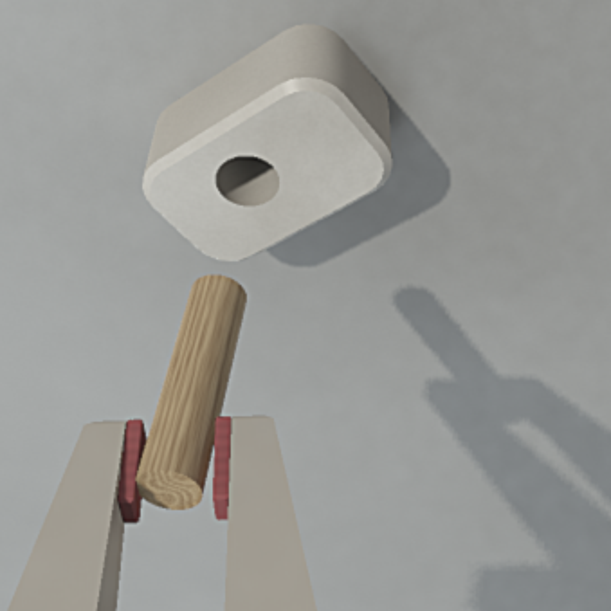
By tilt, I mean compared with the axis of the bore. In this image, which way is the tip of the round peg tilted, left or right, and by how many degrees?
Right, 5 degrees
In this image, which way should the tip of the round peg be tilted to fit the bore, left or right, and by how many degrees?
Left, 5 degrees
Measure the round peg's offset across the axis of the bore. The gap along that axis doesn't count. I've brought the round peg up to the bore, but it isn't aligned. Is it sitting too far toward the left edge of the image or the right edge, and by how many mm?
The left edge, 2.5 mm
